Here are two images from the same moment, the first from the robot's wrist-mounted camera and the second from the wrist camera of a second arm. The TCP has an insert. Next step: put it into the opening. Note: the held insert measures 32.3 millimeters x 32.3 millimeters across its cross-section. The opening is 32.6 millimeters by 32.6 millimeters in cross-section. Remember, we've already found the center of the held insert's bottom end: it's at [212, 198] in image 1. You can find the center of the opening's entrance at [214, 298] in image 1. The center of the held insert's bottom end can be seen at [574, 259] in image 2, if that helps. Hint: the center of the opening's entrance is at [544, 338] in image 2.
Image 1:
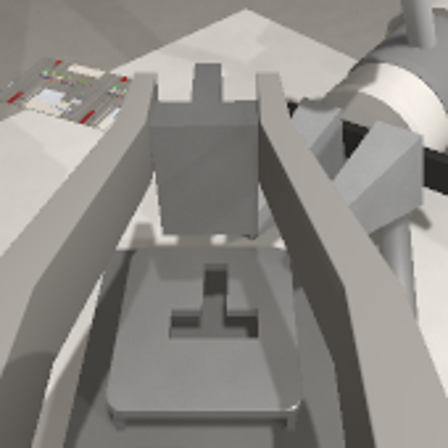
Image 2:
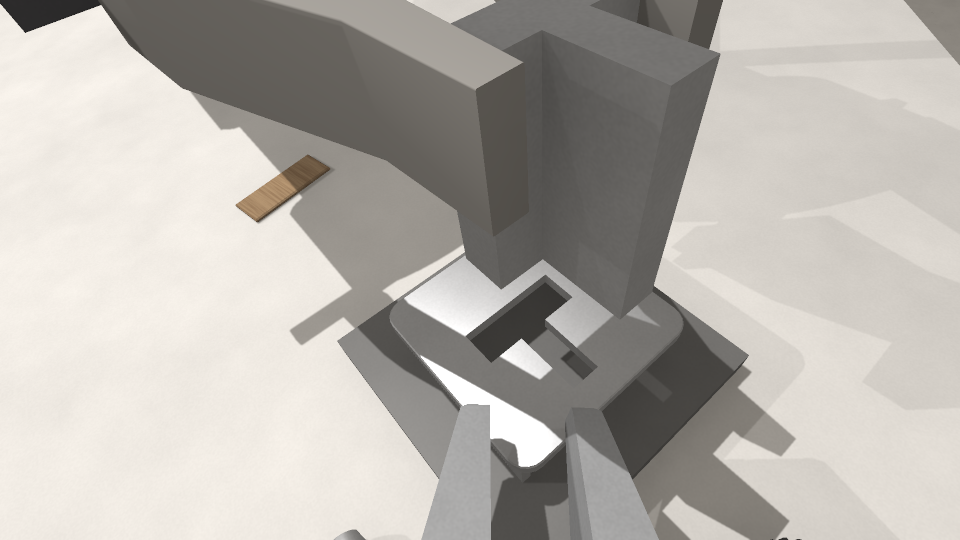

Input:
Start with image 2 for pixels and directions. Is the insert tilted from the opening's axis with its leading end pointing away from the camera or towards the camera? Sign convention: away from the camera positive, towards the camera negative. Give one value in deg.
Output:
-2

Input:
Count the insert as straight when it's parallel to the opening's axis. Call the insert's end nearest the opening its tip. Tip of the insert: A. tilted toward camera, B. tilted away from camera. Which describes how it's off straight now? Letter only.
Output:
A
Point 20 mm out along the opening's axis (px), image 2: [544, 300]
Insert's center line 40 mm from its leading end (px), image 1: [207, 111]
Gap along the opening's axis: 44 mm

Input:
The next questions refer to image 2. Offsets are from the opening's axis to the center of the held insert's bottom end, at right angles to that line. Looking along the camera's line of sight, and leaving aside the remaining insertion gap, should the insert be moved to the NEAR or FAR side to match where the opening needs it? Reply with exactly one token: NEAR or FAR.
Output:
FAR
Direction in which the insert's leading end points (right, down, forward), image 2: [0.09, 0.62, 0.78]
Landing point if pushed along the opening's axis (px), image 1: [214, 279]
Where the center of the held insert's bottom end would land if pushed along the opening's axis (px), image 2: [565, 356]
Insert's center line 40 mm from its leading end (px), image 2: [587, 81]

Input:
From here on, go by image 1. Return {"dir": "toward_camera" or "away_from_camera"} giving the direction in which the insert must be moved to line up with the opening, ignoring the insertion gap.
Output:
{"dir": "toward_camera"}
